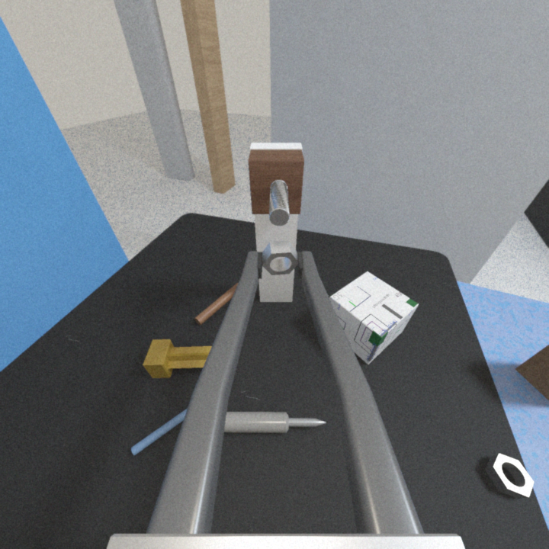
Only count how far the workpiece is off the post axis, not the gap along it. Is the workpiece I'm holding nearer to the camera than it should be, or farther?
It's farther than it should be.
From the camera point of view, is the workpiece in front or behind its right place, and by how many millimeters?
Behind, 23 mm
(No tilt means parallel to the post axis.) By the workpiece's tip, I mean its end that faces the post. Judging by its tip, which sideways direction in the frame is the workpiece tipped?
Left
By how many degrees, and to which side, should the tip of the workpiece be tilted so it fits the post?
5.6° to the right
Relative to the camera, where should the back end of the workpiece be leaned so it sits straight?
Toward the camera
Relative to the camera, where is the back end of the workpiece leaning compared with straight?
Away from the camera
